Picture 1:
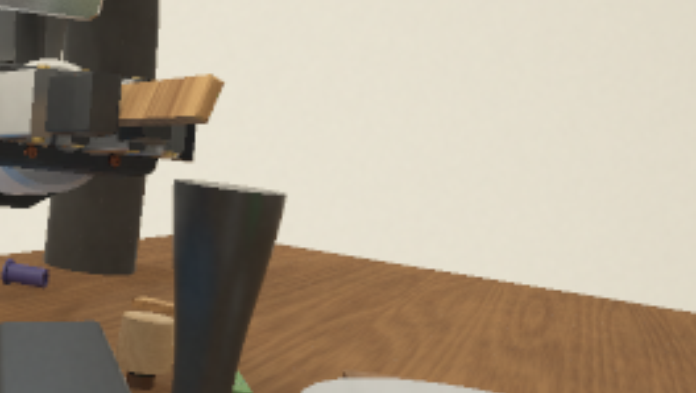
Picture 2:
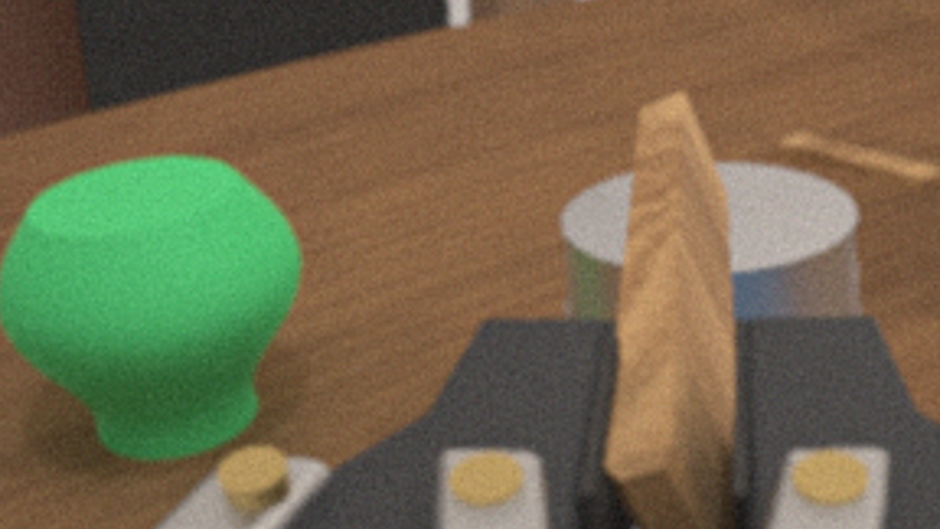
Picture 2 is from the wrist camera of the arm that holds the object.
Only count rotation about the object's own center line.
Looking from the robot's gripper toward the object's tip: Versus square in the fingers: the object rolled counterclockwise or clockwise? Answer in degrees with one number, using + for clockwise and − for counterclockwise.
-20.0
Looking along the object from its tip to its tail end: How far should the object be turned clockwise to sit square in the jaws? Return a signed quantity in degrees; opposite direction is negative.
-20.0
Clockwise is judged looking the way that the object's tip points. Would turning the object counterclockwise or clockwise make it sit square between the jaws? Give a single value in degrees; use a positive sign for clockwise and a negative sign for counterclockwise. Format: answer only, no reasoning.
+20.0
